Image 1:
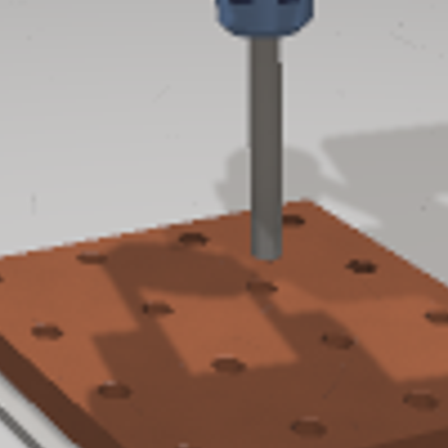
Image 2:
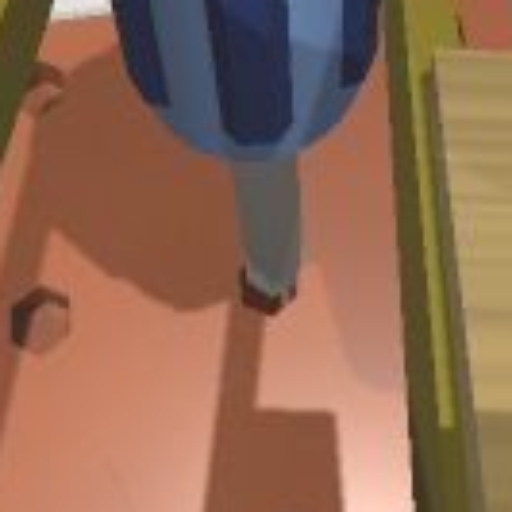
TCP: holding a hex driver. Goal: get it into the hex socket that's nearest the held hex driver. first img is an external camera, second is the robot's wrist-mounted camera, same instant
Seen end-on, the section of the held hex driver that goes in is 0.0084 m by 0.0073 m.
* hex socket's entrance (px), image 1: [261, 287]
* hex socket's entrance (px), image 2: [268, 281]
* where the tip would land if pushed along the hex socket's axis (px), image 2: [272, 283]
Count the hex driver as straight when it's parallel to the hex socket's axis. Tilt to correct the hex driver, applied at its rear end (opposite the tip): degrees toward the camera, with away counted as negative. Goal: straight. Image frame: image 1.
3°
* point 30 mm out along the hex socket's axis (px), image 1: [270, 185]
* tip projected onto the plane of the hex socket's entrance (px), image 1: [264, 287]
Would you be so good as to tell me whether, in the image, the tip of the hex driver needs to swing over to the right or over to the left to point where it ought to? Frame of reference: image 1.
It needs to swing 5° over to the left.
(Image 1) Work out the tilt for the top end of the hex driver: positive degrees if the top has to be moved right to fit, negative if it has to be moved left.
+5°
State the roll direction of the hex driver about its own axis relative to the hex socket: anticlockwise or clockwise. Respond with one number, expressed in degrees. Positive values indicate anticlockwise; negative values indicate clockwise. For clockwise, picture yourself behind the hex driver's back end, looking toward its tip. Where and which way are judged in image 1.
-11
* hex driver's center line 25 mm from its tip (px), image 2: [267, 199]
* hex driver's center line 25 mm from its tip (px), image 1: [266, 169]
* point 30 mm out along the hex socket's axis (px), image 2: [272, 224]
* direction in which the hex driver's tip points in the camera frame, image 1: [0.07, 0.95, 0.31]
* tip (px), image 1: [267, 256]
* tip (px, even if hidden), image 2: [274, 267]
